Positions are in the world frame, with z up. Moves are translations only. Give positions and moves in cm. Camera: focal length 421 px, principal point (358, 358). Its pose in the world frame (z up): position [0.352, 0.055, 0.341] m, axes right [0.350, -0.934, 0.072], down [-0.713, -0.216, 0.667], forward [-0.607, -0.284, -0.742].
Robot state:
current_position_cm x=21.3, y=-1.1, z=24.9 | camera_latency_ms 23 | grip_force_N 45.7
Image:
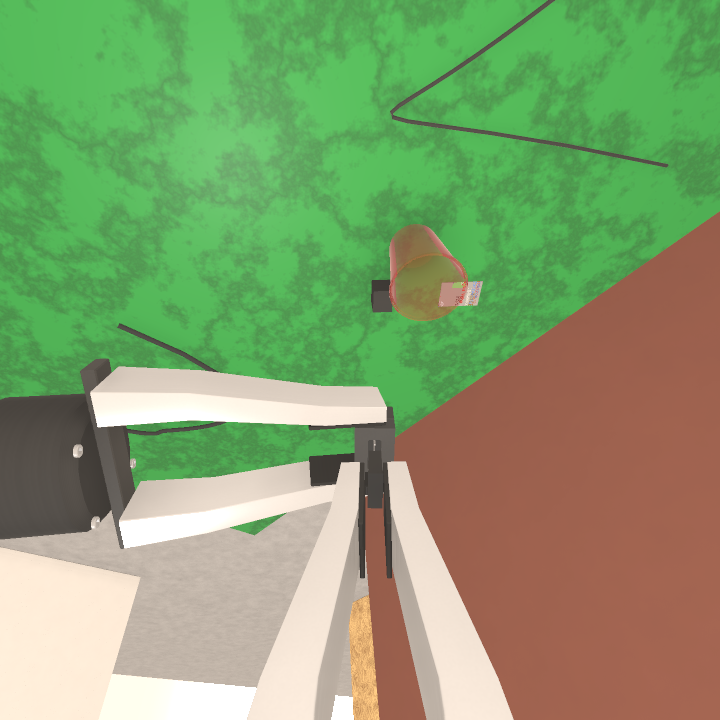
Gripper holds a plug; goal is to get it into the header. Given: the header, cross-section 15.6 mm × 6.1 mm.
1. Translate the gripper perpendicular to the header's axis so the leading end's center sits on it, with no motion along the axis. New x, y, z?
x=21.3, y=-1.1, z=24.9
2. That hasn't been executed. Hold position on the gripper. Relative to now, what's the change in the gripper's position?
x=0.0, y=0.0, z=0.0
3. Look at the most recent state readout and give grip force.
45.7 N
